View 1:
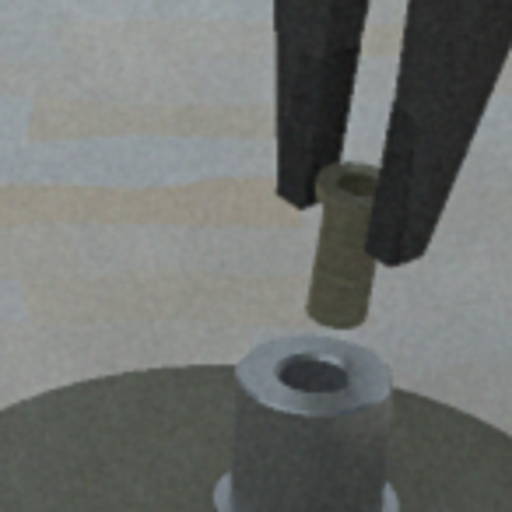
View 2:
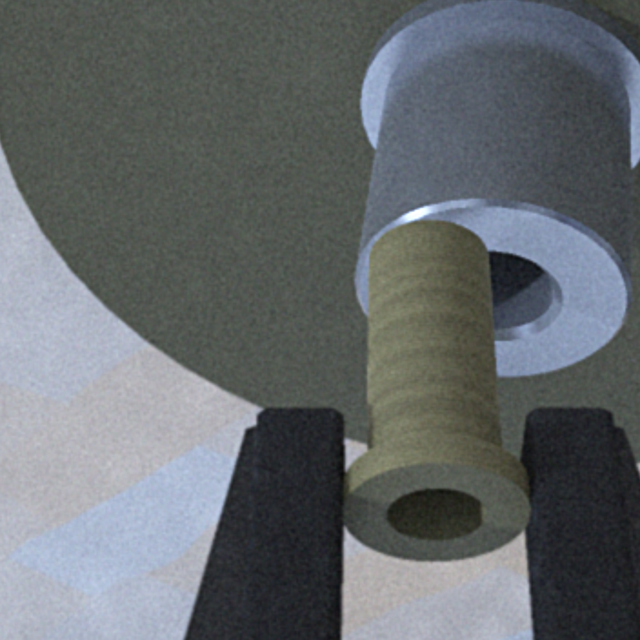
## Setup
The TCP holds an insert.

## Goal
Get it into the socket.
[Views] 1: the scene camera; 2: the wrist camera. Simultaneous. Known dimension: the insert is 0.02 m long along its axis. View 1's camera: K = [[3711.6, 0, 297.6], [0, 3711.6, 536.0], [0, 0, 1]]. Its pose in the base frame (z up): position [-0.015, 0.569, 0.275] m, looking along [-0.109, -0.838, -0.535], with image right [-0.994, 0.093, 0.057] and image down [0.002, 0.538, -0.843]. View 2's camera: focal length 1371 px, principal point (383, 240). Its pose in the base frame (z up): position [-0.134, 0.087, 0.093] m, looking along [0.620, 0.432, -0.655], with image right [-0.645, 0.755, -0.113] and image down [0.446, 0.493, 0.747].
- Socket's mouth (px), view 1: (314, 373)
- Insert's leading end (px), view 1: (336, 312)
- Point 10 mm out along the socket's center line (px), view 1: (319, 307)
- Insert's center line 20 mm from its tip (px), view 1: (359, 186)
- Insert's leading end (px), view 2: (428, 260)
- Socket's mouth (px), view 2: (491, 297)
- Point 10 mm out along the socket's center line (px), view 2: (482, 405)
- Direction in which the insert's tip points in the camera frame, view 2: [0.00, -0.74, 0.67]
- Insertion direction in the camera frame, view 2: [0.11, -0.75, 0.65]
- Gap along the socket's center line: 4.2 mm
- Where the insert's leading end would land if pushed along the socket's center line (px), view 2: (434, 216)
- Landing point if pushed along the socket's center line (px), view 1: (334, 339)

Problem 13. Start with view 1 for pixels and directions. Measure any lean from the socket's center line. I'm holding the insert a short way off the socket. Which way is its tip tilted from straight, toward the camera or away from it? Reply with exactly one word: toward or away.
away

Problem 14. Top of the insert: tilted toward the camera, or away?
Toward

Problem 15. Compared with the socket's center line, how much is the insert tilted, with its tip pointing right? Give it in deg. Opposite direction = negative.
-5.4

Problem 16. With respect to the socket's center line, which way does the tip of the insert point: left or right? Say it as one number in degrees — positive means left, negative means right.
5.4

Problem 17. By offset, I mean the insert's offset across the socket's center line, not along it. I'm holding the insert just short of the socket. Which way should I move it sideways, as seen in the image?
Left.

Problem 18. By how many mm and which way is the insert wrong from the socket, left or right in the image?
2.3 mm right

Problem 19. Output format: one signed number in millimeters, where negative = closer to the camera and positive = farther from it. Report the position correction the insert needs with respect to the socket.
-9.6
